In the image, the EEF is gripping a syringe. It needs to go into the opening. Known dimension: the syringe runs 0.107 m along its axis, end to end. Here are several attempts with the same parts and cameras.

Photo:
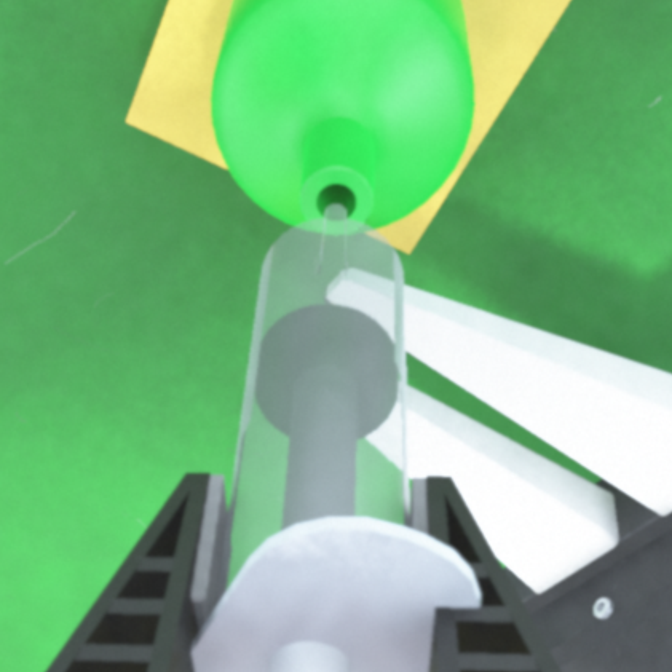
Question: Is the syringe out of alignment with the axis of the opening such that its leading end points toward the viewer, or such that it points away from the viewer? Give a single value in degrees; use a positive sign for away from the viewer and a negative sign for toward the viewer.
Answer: 0
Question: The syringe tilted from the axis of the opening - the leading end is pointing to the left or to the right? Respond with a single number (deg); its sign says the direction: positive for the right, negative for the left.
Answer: 0
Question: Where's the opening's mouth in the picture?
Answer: [336, 202]
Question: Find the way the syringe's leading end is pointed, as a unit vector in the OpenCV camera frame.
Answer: [0.07, -0.74, 0.67]

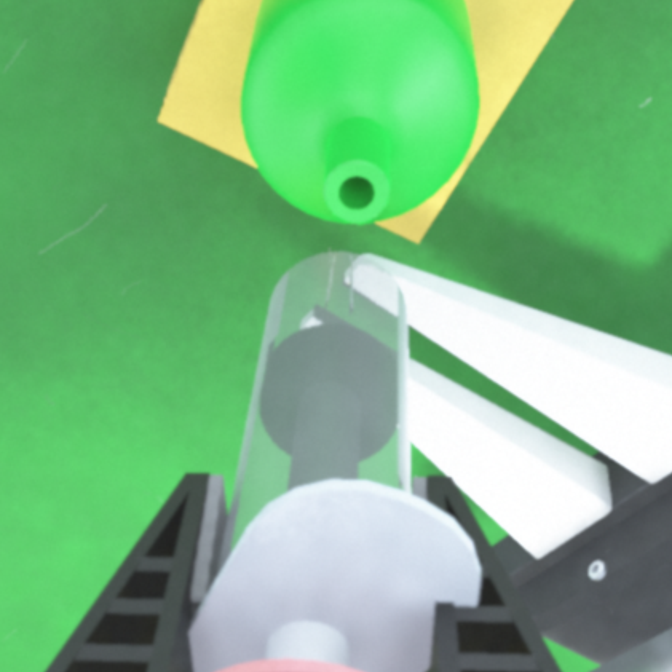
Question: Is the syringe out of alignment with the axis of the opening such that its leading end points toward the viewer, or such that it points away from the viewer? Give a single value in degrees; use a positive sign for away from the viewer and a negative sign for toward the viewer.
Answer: 7
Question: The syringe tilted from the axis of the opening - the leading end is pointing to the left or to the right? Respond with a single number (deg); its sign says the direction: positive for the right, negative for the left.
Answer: 1
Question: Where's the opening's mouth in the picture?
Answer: [356, 193]
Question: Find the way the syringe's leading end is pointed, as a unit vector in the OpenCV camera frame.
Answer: [0.09, -0.65, 0.76]

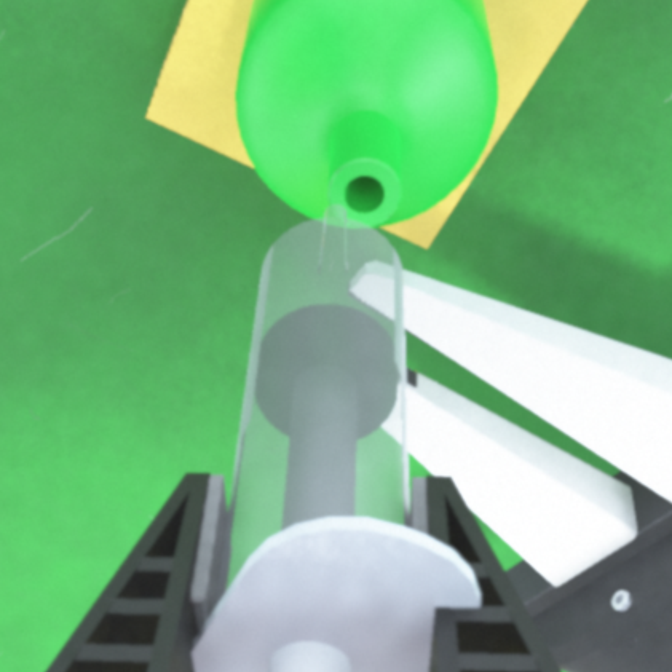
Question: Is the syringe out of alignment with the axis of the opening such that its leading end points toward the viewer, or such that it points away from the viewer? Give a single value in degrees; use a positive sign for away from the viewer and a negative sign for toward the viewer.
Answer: 0
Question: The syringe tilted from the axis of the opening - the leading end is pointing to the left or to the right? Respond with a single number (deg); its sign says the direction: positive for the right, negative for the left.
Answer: 0
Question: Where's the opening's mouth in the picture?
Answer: [364, 194]
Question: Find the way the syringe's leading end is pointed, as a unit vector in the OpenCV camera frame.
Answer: [0.07, -0.74, 0.67]

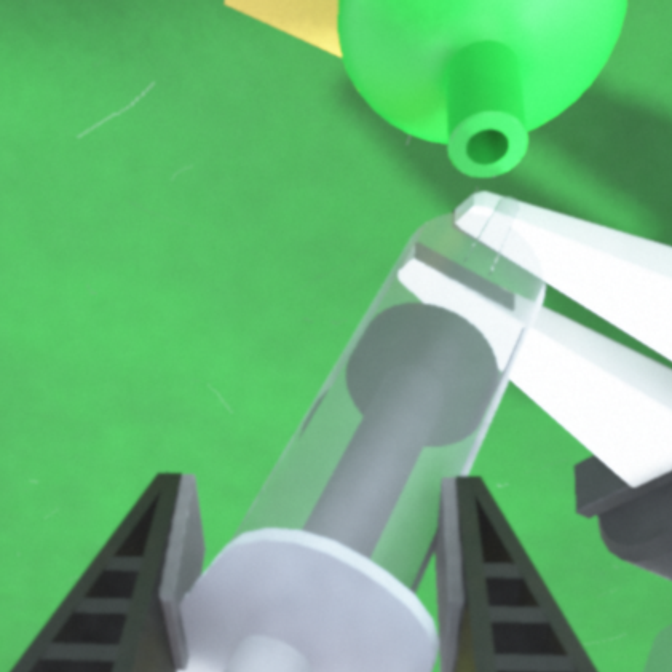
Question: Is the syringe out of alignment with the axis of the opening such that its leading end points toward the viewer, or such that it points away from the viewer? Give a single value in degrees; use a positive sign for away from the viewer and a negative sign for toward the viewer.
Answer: 13
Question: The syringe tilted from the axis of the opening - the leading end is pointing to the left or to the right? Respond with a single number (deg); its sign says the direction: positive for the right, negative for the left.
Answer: 18
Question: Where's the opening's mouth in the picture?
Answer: [487, 147]
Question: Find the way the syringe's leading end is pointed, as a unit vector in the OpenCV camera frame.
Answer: [0.39, -0.72, 0.57]

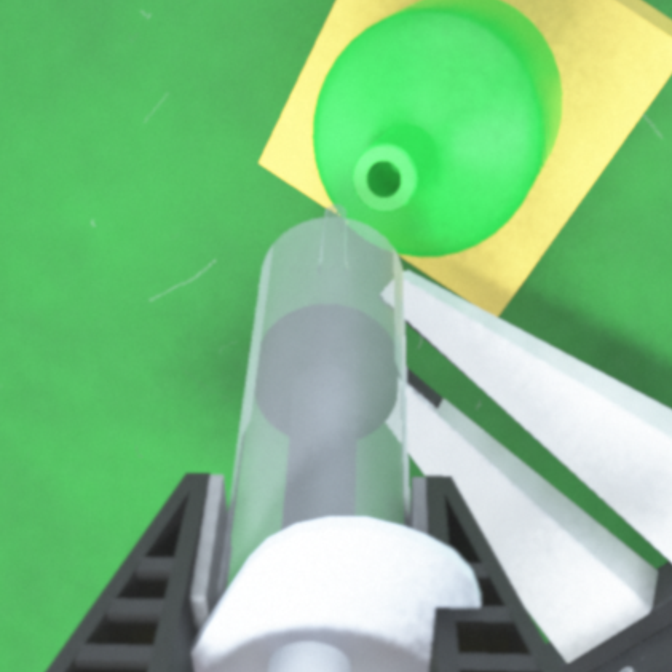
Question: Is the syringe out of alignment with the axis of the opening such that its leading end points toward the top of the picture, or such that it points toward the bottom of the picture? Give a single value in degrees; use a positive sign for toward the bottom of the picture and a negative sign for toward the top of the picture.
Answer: -13
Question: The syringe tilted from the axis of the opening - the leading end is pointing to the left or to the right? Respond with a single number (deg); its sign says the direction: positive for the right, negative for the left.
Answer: -15
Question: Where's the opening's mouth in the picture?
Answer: [383, 179]
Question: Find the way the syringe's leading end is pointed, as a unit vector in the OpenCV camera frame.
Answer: [0.07, -0.74, 0.67]

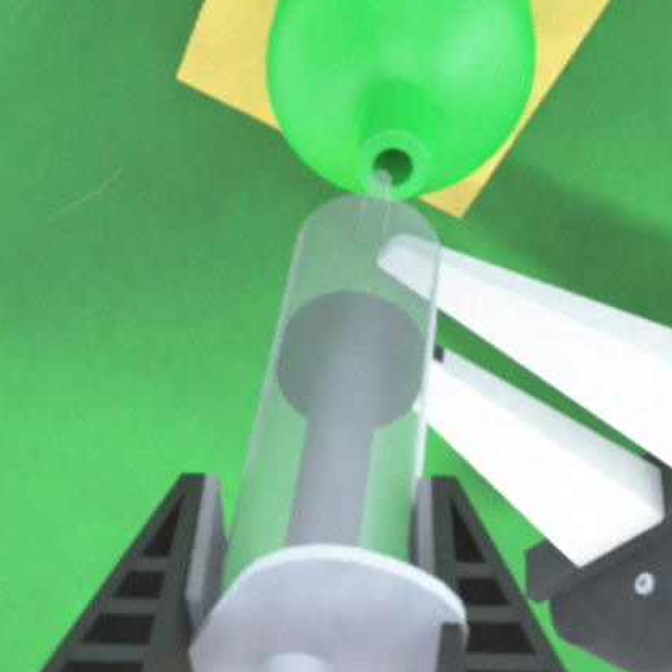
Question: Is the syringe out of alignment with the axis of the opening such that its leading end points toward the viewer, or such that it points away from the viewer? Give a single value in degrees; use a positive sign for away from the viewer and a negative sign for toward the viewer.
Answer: -3
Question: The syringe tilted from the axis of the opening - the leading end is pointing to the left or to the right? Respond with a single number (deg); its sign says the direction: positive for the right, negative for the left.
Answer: 3
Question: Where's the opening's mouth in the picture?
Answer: [392, 167]
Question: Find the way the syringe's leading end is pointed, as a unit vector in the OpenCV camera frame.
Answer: [0.15, -0.79, 0.60]

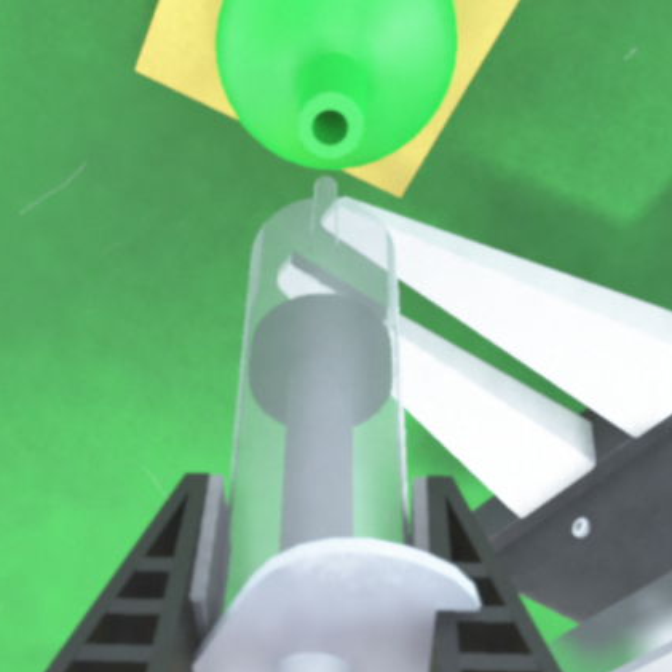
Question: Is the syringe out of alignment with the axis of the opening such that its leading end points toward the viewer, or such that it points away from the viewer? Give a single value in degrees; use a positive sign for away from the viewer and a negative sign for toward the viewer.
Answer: -4
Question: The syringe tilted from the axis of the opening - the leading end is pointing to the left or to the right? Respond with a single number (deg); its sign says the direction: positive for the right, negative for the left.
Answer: -1
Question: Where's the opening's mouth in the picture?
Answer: [330, 127]
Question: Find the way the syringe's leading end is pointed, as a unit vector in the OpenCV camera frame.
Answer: [0.04, -0.78, 0.62]

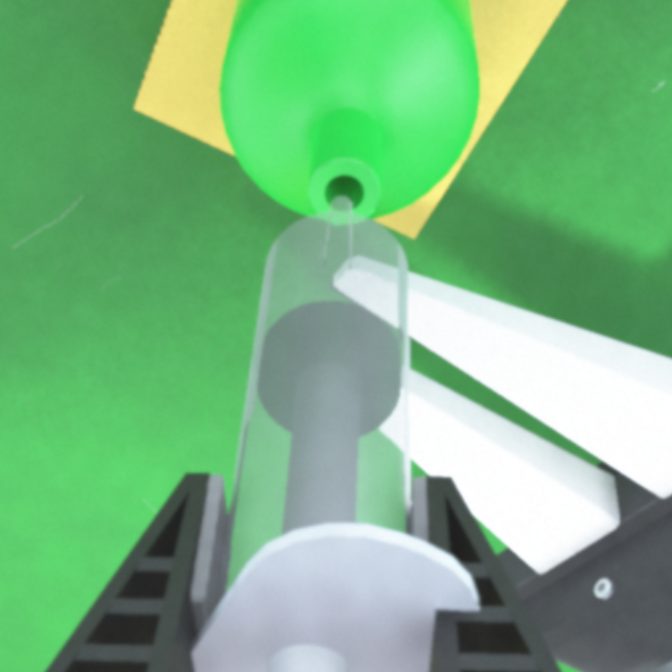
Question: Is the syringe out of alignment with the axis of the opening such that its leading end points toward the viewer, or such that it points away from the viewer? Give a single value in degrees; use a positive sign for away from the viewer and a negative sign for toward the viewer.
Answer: 0
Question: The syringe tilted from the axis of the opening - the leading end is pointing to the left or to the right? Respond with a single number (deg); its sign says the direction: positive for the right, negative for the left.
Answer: 1
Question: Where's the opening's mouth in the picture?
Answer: [344, 193]
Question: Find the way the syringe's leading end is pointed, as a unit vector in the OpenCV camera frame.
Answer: [0.08, -0.75, 0.66]
